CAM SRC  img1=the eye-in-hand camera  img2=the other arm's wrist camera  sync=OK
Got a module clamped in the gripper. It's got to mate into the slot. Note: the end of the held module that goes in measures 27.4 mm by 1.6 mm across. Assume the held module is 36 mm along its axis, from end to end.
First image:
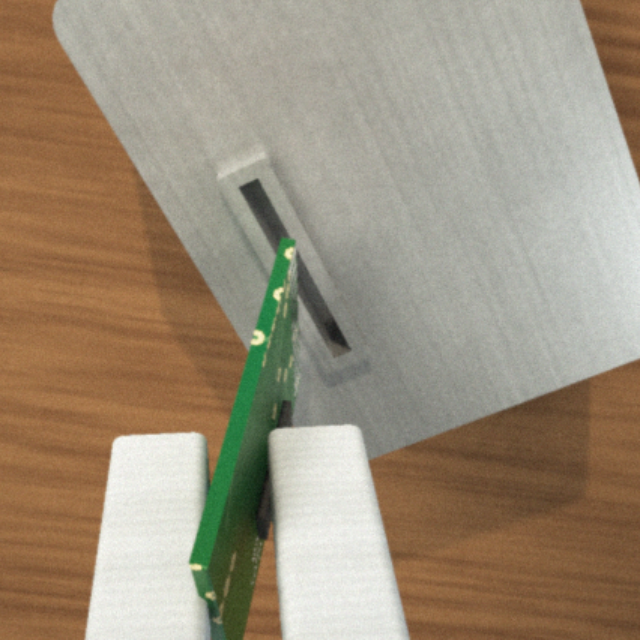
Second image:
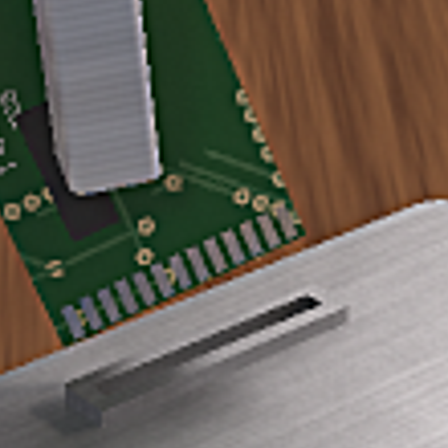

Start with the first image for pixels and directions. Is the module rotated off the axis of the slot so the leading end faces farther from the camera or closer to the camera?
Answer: Closer
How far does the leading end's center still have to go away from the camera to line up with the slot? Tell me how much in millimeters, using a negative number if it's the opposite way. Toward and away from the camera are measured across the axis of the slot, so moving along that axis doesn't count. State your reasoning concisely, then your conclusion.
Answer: The first image: leading end at [292, 314], slot at [297, 273]
The second image: leading end at [184, 290], slot at [210, 343]
Let g be the gap along the axis, d the offset away from the first image's camera, and s the offset to the right in the first image
s ≈ -1.3 mm
In the first image it looks 4.9 mm out along the axis: 0.5 g + 0.86 d + 0.01 s = 4.9
In the second image it looks 5.6 mm out along the axis: 0.86 g - 0.16 d - 0.49 s = 5.6
Solving: g = 6.2 mm, d = 2.1 mm
So: -2.1
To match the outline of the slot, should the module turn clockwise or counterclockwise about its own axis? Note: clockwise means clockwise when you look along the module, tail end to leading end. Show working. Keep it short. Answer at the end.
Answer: Across its leading end, its midline runs from [285, 313] to [298, 315]
Matched to the slot, that would run from [286, 315] to [298, 313]
So it's rolled about 25° clockwise
So: Counterclockwise
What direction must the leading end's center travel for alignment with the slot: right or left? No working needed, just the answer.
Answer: Right
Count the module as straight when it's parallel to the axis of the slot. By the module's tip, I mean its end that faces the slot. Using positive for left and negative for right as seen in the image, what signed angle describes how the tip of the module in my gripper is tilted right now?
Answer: -16°
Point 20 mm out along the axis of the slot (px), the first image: [310, 369]
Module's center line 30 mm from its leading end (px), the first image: [230, 562]
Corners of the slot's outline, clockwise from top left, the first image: [238, 187], [257, 177], [352, 350], [333, 358]
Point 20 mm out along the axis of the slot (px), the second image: [204, 171]
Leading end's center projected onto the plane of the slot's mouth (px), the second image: [186, 341]
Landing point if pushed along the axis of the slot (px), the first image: [289, 288]
